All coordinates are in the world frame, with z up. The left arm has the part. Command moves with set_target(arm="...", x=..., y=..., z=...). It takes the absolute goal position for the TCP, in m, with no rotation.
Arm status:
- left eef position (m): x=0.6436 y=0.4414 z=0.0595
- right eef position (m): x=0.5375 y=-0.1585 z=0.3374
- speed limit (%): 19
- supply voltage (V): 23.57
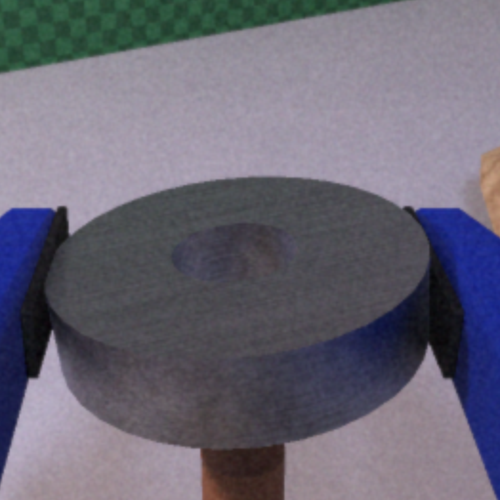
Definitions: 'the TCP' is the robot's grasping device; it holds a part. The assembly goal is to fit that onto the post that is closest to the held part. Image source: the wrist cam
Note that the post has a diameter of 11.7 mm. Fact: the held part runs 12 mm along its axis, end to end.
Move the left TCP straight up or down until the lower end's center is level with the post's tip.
set_target(arm="left", x=0.6436, y=0.4414, z=0.0422)
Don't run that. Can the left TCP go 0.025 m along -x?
set_target(arm="left", x=0.6186, y=0.4414, z=0.0595)
